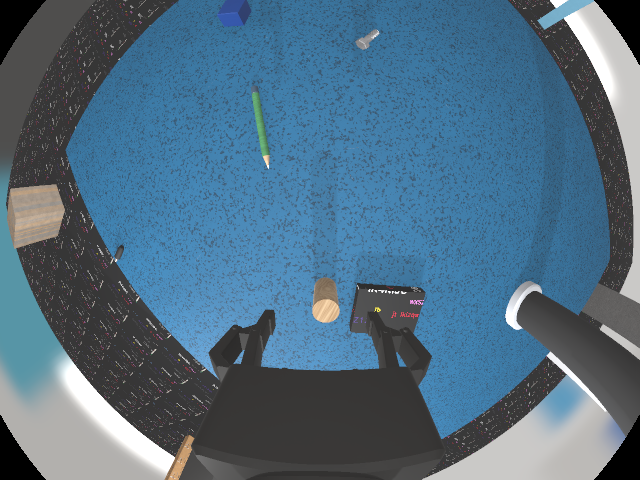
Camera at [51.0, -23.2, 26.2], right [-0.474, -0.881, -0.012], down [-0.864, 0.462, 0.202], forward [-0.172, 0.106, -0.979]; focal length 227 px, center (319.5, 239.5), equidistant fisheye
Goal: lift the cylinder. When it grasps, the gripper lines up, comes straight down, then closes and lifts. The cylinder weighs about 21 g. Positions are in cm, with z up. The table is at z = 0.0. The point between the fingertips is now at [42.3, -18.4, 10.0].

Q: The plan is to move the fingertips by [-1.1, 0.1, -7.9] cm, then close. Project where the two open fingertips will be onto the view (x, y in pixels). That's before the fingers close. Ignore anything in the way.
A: [292, 290] and [358, 291]

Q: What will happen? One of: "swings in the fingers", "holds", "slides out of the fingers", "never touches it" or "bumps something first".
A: holds

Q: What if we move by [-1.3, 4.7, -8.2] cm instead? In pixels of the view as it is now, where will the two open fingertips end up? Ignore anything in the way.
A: [262, 305] and [323, 308]

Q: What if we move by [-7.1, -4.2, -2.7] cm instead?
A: [352, 339] and [421, 335]

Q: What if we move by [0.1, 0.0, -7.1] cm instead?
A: [286, 284] and [354, 285]

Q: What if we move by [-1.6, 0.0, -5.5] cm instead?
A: [293, 303] and [363, 303]
